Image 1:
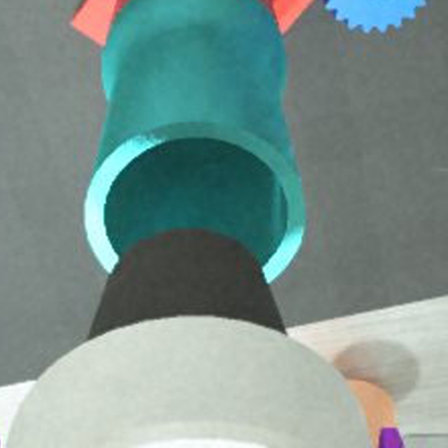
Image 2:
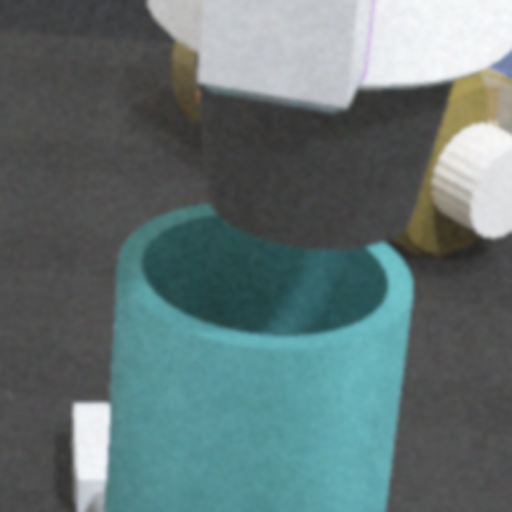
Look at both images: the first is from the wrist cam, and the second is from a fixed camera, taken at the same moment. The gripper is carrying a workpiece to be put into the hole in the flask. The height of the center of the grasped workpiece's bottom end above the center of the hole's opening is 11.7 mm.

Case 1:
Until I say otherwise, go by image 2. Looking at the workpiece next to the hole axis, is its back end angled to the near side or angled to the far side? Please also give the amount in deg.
1 deg to the far side
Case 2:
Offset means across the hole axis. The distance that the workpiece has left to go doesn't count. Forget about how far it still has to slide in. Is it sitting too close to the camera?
Yes
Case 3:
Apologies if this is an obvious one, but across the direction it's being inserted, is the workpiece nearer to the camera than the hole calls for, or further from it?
nearer
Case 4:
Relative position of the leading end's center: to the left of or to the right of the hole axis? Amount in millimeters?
4.6 mm right
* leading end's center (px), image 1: [186, 295]
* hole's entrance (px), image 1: [195, 218]
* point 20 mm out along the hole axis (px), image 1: [196, 312]
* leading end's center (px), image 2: [308, 201]
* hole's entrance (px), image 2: [264, 271]
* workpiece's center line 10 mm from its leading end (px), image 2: [316, 127]
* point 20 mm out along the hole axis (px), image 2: [277, 129]
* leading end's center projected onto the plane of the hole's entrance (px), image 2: [300, 284]
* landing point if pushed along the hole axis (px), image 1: [187, 242]
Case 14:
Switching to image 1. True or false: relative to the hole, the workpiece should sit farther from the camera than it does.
False
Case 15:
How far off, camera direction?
4.9 mm too far from the camera.
